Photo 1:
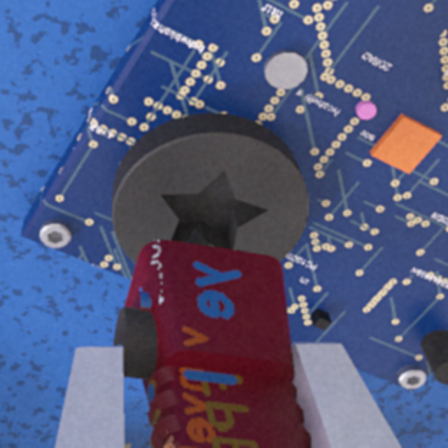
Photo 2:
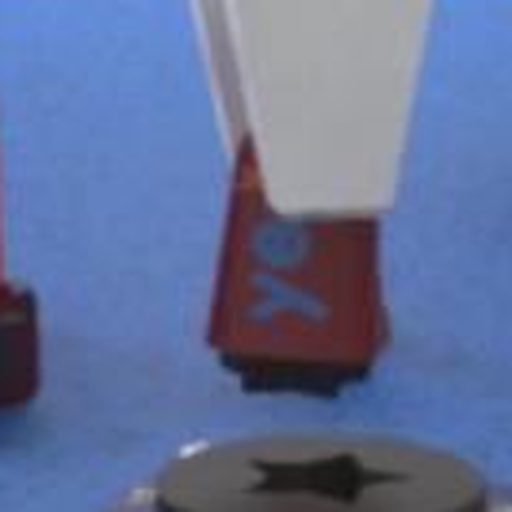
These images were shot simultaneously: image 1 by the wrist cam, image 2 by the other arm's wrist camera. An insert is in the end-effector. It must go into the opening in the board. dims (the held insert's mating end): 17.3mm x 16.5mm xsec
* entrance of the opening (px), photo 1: [210, 216]
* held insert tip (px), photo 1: [197, 267]
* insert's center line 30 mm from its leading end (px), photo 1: [227, 417]
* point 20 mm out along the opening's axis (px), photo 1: [224, 298]
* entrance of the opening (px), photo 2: [321, 476]
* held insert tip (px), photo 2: [293, 381]
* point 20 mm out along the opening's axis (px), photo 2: [322, 300]
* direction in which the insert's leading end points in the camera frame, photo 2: [-0.07, 0.92, 0.38]
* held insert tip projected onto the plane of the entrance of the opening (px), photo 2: [293, 469]
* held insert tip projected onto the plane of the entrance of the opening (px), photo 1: [192, 227]
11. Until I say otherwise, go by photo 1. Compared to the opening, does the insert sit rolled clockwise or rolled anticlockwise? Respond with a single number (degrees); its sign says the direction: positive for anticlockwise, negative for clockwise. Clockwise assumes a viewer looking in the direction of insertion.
16
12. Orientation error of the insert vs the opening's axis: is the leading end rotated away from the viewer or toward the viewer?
away
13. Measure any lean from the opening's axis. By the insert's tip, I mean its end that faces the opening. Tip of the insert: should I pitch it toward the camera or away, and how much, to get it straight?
Toward, 3°
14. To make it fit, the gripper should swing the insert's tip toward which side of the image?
Right
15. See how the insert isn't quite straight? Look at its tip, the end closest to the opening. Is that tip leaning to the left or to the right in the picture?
Left
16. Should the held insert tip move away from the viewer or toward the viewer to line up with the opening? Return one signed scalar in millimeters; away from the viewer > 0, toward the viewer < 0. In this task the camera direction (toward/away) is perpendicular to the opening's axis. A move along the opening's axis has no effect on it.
-2.1
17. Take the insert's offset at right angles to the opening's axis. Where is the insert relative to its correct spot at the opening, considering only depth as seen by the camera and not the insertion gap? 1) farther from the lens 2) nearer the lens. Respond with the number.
1
